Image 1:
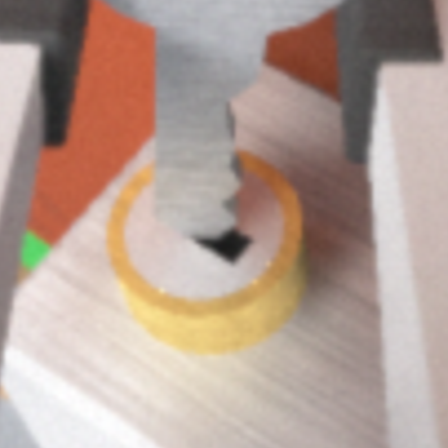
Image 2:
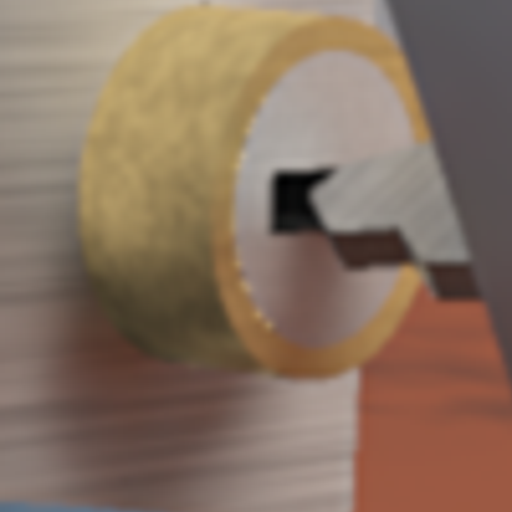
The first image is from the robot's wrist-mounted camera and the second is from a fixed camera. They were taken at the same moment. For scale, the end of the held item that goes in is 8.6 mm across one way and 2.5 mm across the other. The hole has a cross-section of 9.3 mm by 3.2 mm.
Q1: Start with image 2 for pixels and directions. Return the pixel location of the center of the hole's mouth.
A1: [327, 199]
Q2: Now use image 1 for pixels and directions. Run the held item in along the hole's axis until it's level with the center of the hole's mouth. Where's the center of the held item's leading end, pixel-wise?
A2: [202, 228]
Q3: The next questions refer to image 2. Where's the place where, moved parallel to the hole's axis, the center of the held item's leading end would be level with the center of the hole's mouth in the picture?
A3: [328, 198]
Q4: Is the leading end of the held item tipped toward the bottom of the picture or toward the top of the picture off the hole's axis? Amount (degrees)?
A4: Up, 7.5°
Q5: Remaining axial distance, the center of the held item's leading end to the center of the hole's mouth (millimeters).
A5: 0 mm
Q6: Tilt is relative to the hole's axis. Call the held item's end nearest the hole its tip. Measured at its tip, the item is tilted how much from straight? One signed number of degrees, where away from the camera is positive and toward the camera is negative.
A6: +5.1°
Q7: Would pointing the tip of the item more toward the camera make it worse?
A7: No
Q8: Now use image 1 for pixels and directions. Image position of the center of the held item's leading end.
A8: [202, 226]
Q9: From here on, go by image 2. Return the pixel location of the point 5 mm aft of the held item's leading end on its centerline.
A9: [409, 222]
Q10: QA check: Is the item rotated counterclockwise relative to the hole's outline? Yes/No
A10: Yes
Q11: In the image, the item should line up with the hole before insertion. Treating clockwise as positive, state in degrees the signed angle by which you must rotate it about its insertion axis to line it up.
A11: +35.3°
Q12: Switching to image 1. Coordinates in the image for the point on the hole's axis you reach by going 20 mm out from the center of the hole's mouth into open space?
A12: [171, 109]
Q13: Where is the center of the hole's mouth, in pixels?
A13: [203, 228]
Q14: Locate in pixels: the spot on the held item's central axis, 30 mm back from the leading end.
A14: [212, 22]
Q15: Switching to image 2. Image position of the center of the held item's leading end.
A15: [335, 199]
